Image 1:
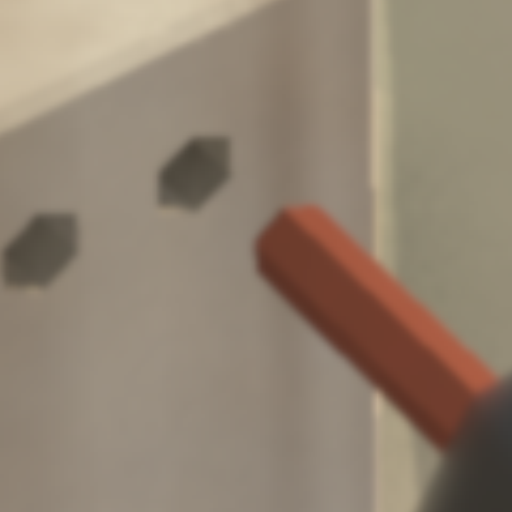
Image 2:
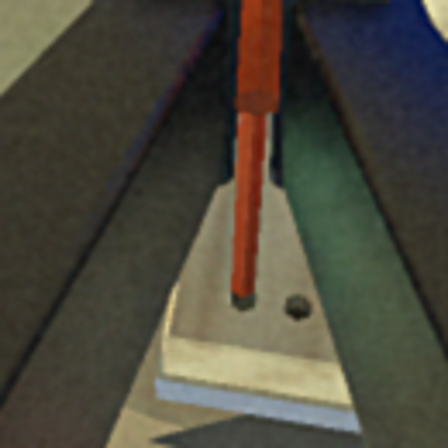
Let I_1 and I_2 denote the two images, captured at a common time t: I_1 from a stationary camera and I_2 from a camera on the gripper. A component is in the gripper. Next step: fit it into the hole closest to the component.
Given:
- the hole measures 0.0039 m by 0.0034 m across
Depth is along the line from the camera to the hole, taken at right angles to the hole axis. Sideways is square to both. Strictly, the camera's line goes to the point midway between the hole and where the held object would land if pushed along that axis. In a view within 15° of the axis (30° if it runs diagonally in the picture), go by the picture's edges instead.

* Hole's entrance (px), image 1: [194, 174]
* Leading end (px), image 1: [283, 235]
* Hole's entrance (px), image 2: [243, 298]
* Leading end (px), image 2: [243, 285]
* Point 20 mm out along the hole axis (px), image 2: [246, 221]
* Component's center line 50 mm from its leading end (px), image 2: [259, 20]
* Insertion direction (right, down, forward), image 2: [0.01, 0.65, 0.76]
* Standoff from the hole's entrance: 6 mm
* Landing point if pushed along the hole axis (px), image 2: [242, 306]
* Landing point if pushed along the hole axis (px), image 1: [192, 154]
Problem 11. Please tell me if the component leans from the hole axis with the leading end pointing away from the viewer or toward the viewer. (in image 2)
Toward
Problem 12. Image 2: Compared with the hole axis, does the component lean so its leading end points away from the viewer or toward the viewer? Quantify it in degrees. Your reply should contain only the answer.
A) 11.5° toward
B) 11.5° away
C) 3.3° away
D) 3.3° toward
D
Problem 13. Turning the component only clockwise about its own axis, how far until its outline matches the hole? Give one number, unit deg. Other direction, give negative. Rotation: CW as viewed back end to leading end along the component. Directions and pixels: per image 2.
5.9
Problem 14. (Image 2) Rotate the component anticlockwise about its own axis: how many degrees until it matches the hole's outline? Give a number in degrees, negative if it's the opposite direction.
-5.9
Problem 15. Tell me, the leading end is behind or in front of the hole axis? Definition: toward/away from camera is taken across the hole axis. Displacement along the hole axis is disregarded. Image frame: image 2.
In front
